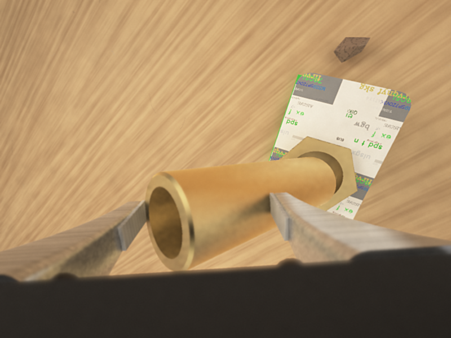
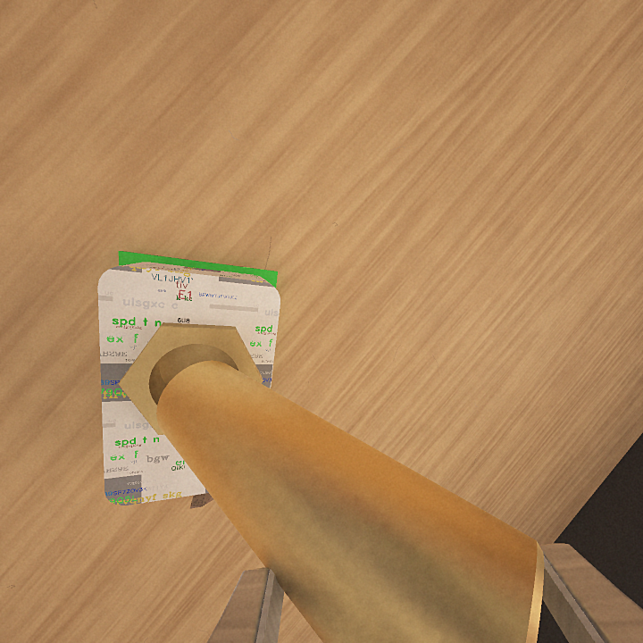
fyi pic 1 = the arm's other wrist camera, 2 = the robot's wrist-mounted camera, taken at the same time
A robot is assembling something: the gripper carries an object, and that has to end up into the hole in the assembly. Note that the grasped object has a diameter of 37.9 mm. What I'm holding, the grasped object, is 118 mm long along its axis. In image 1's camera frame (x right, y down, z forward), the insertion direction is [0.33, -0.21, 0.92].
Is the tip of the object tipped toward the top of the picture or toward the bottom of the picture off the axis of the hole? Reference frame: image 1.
Down
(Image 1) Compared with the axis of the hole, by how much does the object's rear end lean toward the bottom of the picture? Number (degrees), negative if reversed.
-3
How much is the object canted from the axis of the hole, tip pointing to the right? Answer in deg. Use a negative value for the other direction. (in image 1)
28
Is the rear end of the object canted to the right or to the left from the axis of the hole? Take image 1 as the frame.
Left
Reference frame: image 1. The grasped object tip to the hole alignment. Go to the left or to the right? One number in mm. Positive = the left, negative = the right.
-4.6
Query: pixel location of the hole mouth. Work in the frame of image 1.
(314,176)
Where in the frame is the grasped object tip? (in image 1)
(309,181)
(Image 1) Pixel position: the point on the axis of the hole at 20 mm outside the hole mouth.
(316,182)
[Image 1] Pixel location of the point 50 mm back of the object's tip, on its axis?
(270,192)
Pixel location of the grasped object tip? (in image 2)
(203,400)
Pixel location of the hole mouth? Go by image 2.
(196,382)
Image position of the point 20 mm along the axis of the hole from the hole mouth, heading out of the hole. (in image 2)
(192,403)
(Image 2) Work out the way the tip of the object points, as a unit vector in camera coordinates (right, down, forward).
[-0.74, -0.18, 0.65]
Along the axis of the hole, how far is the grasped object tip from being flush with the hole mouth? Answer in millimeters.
20.1 mm
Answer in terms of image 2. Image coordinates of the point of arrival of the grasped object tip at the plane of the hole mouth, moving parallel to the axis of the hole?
(206,380)
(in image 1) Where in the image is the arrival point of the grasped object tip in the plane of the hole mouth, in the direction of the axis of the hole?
(308,175)
